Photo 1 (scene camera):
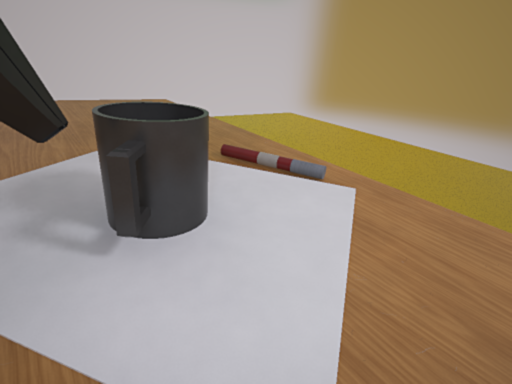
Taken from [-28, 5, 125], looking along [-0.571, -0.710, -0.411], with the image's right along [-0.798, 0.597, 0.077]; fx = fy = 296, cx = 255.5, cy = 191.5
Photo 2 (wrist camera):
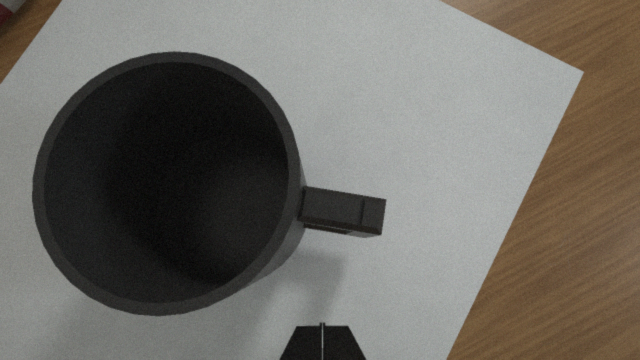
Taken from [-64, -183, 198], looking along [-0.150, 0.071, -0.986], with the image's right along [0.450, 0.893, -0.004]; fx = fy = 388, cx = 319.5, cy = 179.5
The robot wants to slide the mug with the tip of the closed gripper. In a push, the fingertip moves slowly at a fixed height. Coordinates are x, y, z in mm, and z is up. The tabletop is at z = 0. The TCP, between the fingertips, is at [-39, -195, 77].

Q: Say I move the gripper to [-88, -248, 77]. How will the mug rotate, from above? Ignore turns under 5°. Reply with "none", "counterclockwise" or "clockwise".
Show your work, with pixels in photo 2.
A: The push goes from [322, 339] to [96, 270].
In photo 2, it goes mostly left.
The center of mass is at [226, 198]. Projected to the push's height, it's at [195, 183].
The push's line passes below the center of mass.
Pushing left, below the center of mass, turns it clockwise.
Answer: clockwise
